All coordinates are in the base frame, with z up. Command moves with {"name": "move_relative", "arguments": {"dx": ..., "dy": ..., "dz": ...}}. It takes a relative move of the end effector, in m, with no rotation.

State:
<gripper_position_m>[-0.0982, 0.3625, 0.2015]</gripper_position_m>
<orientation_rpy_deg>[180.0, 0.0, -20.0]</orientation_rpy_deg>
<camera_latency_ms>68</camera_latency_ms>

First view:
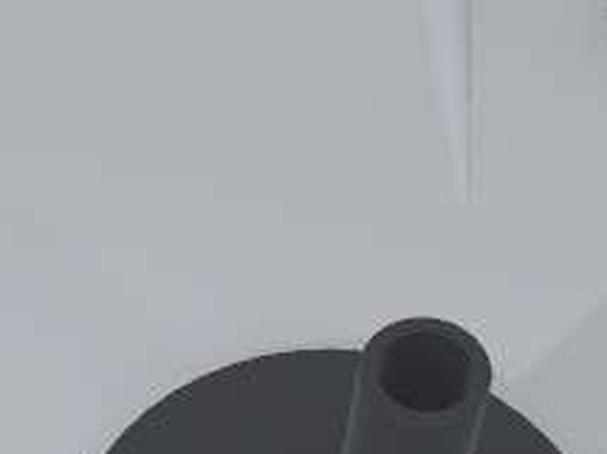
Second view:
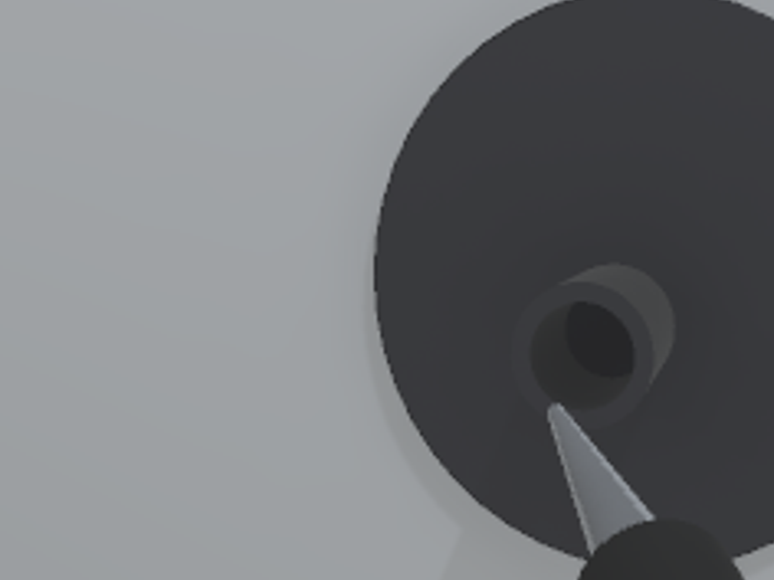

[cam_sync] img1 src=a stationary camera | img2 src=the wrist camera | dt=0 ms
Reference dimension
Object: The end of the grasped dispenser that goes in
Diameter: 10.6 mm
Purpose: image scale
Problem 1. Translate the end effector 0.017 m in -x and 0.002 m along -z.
{"name": "move_relative", "arguments": {"dx": -0.0170, "dy": 0.0000, "dz": -0.0020}}

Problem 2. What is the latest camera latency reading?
68 ms
